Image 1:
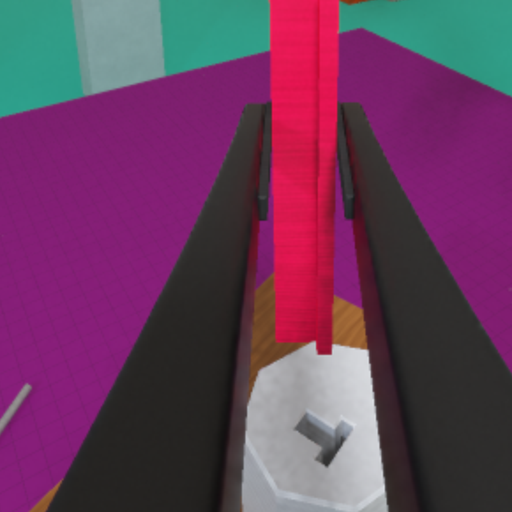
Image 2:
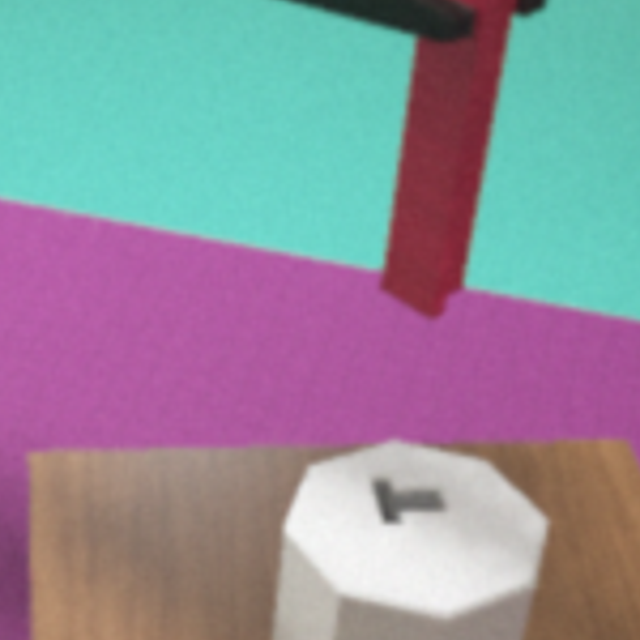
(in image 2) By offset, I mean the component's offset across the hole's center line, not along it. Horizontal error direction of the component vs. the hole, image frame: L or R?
L
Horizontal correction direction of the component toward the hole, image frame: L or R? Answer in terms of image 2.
R
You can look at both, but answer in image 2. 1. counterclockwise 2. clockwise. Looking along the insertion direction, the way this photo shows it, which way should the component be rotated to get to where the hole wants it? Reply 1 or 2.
2
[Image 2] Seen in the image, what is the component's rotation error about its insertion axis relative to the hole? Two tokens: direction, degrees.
anticlockwise 36
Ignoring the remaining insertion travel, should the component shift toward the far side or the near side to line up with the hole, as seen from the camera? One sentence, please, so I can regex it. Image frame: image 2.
It should shift toward the near side.
